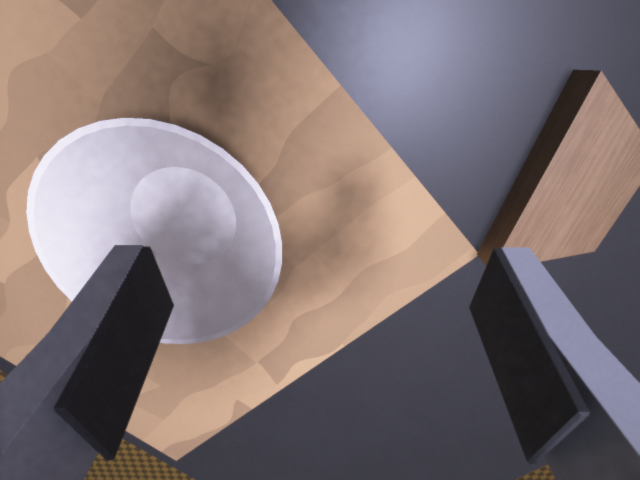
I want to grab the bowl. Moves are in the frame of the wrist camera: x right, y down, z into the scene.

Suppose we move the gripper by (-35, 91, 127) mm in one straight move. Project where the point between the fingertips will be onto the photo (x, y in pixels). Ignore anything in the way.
(263, 405)

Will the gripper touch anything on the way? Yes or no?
No

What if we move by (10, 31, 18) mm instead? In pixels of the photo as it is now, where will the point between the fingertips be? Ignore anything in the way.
(352, 370)

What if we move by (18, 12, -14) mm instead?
(402, 339)

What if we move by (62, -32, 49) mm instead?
(475, 184)

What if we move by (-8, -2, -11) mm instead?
(288, 275)

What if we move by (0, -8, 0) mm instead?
(321, 249)

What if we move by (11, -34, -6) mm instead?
(366, 142)

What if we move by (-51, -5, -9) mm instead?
(112, 261)

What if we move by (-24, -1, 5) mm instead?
(235, 273)
